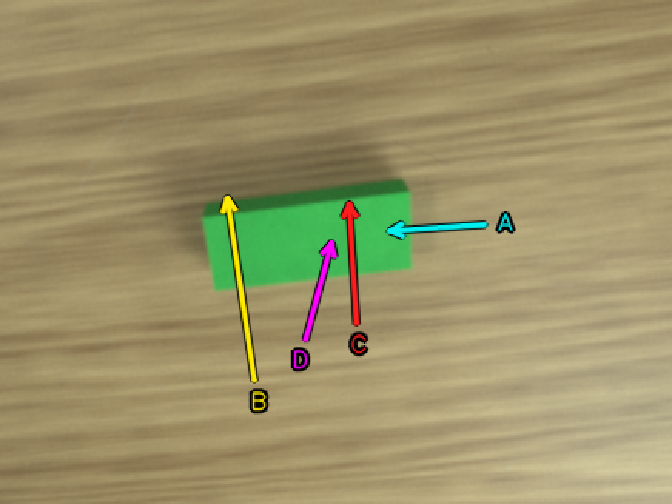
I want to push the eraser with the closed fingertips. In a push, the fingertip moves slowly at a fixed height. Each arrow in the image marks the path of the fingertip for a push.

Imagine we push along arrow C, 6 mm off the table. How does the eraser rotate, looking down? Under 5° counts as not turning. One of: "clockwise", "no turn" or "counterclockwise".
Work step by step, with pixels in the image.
The push goes from [356, 323] to [349, 204].
In the image, it goes mostly up.
The center of mass is at [307, 235].
The push's line passes right of the center of mass.
Pushing up, right of the center of mass, turns it counterclockwise.
Answer: counterclockwise
